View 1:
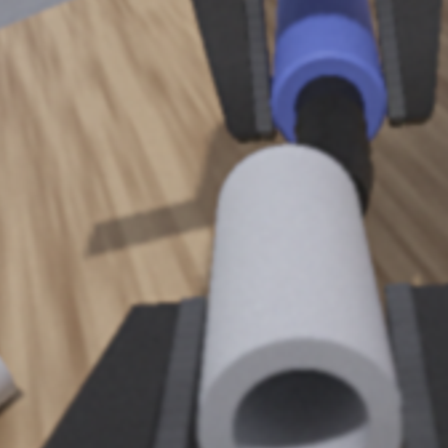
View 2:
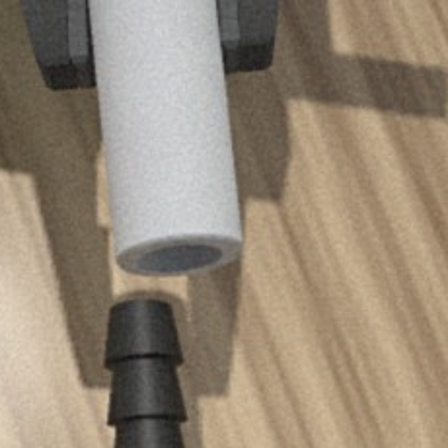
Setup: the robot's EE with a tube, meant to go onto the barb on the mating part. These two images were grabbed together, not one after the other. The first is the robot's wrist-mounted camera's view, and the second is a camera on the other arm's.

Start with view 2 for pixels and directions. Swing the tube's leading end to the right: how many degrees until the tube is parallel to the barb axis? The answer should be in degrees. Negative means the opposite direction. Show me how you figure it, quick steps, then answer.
Leading end at (179, 259)
20 mm back along its center line: (157, 48)
If it were straight, that would be at (166, 57)
The difference has a component of 8.9 px to the left
At about 10.56 px/mm, that's 8.9 / 10.56 = 0.8 mm
Its back end leans asin(0.8 / 20) = 2° that way, so its leading end points to the right
So: -2

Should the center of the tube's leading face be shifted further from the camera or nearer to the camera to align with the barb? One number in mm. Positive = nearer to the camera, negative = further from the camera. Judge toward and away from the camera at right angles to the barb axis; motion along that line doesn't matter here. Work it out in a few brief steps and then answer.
View 2: leading end at (179, 259), barb at (140, 309)
View 1: leading end at (288, 210), barb at (335, 202)
Let g be the gap along the axis, d the offset away from view 2's camera, and s the offset to the right in view 2
s ≈ 4.0 mm
In view 2 it looks 4.4 mm out along the axis: 0.95 g - 0.31 d + 0.01 s = 4.4
In view 1 it looks 0.4 mm out along the axis: 0.46 g + 0.89 d + 0.05 s = 0.4
Solving: g = 4.0 mm, d = -1.8 mm
So: -1.8

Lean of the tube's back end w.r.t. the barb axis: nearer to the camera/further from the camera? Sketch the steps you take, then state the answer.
Leading end at (179, 259)
20 mm back along its center line: (157, 48)
If it were straight, that would be at (166, 57)
The difference has a component of 10.3 px nearer to the camera
At about 6.72 px/mm, that's 10.3 / 6.72 = 1.5 mm
Its back end leans asin(1.5 / 20) = 4° that way, so its leading end points further from the camera
So: Nearer
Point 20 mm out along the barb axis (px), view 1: (344, 327)
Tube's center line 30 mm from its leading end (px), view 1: (300, 405)
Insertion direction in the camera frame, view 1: [-0.04, -0.46, 0.89]
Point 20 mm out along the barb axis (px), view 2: (128, 110)
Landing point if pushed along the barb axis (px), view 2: (182, 300)
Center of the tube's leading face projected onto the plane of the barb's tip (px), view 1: (288, 189)
